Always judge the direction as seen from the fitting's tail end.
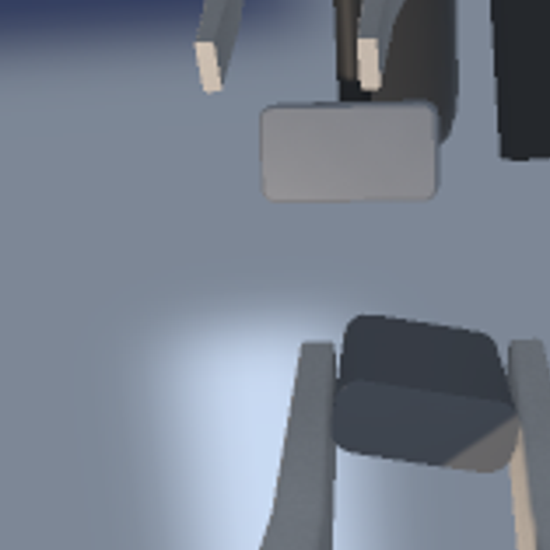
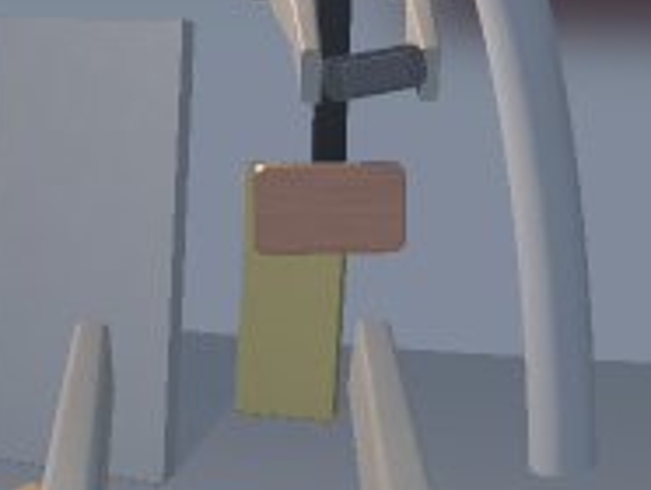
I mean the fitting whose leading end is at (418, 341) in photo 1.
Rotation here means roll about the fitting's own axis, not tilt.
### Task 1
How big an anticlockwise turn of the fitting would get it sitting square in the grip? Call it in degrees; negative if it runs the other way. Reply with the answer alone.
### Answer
+10

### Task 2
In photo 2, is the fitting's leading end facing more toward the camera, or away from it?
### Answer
Toward
